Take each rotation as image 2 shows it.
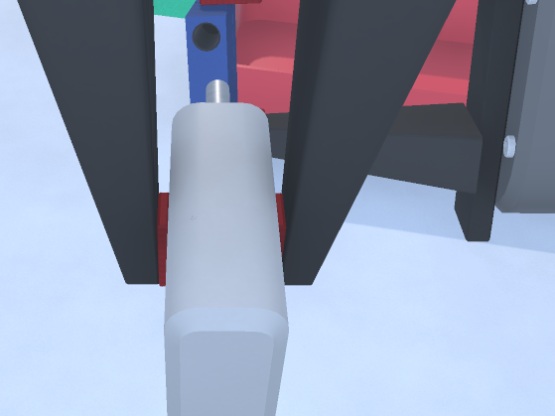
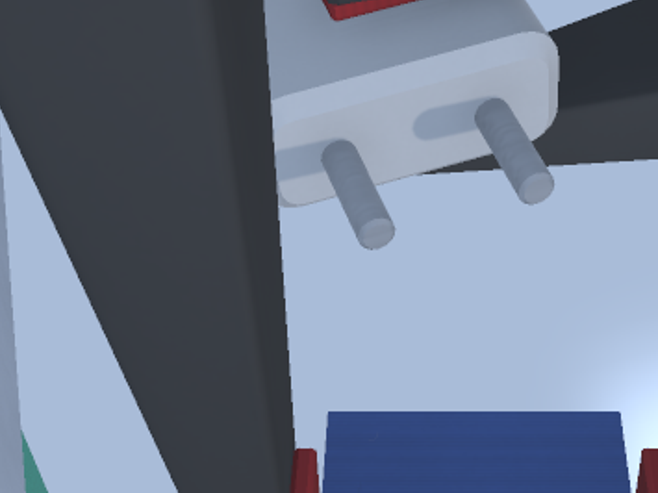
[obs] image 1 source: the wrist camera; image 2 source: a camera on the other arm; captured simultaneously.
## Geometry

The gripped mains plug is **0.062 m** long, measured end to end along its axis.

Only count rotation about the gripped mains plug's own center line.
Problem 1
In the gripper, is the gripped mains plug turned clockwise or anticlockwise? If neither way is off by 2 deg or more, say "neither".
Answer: neither
